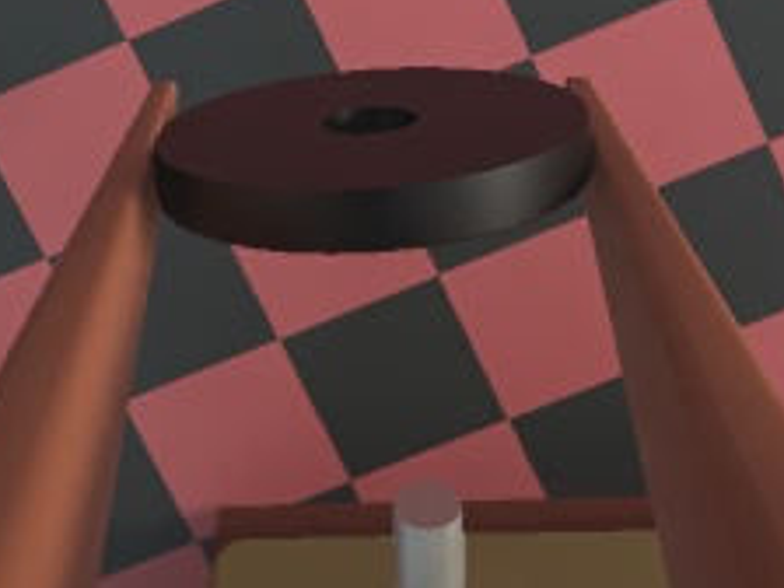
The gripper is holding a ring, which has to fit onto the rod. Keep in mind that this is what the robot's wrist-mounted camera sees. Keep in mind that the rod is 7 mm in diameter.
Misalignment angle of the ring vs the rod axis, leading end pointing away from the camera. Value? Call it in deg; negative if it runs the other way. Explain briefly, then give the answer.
If it were straight, the ring would be seen about 62° from end-on
It's seen about 73° from end-on
Its rear end leans 73 - 62 = 11° farther from the camera, so its leading end points closer to the camera
So: -11
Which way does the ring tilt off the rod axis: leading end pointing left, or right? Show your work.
Leading end at [374, 176]
10 mm back along its center line: [366, 72]
If it were straight, that would be at [370, 79]
The difference has a component of 4.3 px left
At about 10.4 px/mm, that's 4.3 / 10.4 = 0.4 mm
Its rear end leans asin(0.4 / 10) = 2° that way, so its leading end points right
So: Right
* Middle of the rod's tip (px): [427, 504]
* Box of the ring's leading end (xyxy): [158, 116, 592, 255]
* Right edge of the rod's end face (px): [462, 503]
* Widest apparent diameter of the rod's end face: 69 px
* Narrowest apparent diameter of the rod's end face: 49 px
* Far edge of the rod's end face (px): [426, 480]
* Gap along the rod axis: 35.9 mm
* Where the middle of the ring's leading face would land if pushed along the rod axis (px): [386, 504]
